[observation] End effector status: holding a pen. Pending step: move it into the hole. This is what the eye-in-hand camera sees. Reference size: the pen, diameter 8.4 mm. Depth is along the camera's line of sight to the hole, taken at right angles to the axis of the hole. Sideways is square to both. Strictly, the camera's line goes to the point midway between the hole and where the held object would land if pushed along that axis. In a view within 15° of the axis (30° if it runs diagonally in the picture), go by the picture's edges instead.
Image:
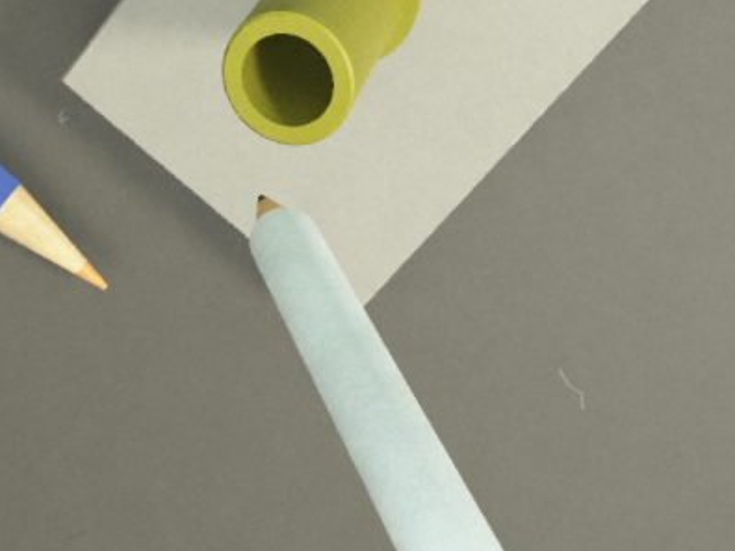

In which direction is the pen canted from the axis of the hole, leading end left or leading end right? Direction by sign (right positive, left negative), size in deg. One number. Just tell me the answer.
-18
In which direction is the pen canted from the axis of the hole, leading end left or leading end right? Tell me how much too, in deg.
Left, 18°
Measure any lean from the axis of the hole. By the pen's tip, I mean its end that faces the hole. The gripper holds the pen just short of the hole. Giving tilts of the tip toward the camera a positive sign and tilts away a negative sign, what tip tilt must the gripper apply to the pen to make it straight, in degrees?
+14°
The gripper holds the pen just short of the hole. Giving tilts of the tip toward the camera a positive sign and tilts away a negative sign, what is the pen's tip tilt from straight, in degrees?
-14°
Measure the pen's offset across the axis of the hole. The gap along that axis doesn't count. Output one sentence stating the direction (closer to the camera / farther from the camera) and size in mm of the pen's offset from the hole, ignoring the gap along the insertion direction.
The pen is 13.3 mm farther from the camera.
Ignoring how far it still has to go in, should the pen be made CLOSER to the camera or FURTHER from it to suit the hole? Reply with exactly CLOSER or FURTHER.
CLOSER
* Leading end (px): (261, 198)
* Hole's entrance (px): (287, 80)
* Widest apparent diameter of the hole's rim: 98 px
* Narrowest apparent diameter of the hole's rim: 87 px
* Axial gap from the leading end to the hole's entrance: 4.0 mm
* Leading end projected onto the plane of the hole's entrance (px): (268, 186)
